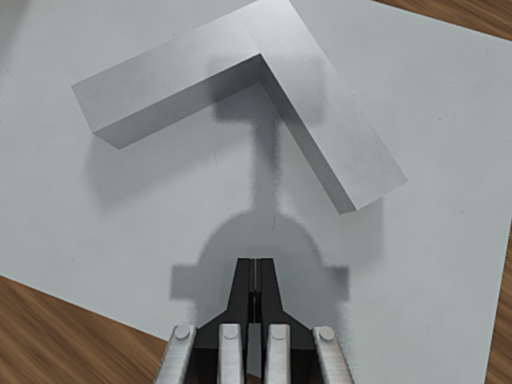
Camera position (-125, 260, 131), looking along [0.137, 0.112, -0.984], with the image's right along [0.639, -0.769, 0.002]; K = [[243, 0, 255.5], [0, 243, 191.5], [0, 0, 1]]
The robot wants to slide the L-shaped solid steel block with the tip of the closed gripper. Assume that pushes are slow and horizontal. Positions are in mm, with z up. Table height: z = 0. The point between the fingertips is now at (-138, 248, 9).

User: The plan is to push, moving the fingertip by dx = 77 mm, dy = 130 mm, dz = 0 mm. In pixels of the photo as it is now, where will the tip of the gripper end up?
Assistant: (168, 18)

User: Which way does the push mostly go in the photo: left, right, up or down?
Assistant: up

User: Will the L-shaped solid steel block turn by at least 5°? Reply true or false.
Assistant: true
